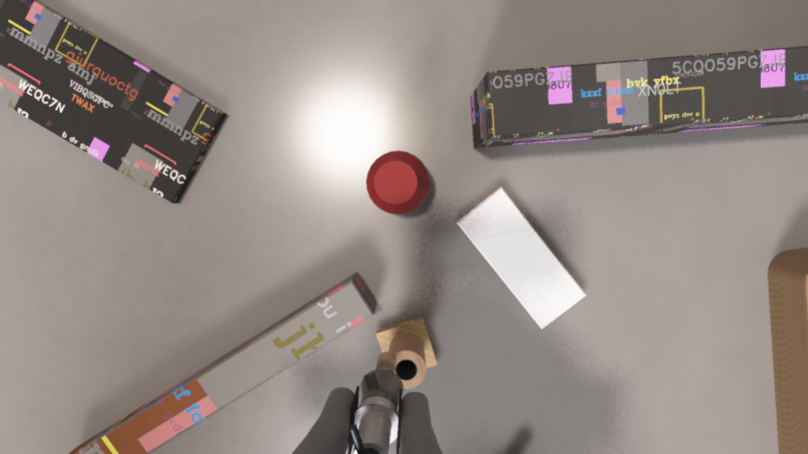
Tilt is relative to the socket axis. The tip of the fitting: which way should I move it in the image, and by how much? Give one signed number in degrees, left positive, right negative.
2°
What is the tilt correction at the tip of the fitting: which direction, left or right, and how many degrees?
Left, 2°
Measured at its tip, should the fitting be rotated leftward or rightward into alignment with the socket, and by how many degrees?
Leftward, 2°
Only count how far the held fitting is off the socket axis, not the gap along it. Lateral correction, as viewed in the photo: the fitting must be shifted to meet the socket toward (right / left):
Right
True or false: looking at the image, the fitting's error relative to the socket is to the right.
False
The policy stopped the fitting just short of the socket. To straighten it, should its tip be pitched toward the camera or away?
Its tip should be pitched away from the camera.
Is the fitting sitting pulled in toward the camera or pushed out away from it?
Pulled in toward the camera, 3.4 mm.
